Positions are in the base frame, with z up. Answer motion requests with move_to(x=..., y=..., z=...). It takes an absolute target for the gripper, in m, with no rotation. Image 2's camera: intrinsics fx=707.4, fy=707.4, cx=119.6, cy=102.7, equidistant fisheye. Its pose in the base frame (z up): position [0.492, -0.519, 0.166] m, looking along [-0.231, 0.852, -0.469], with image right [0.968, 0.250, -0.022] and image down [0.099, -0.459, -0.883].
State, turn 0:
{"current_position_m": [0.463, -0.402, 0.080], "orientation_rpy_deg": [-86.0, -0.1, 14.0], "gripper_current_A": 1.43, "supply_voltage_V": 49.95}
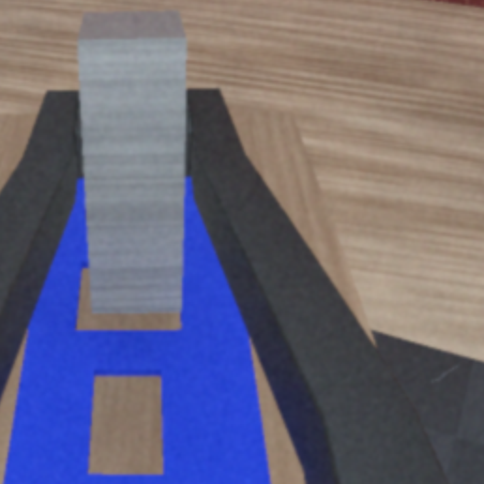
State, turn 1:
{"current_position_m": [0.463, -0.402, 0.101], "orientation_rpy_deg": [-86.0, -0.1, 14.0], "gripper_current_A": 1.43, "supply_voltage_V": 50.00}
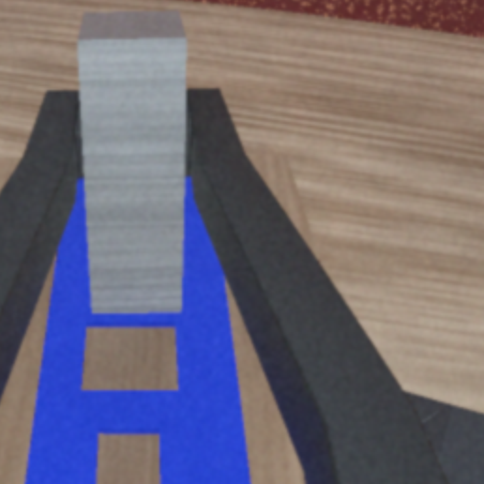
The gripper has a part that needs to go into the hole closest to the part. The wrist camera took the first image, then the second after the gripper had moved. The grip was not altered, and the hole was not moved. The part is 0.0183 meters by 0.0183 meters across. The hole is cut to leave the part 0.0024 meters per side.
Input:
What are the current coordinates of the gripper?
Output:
[0.463, -0.402, 0.101]
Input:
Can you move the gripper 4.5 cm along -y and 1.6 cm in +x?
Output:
move_to(x=0.479, y=-0.447, z=0.101)
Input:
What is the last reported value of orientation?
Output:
[-86.0, -0.1, 14.0]
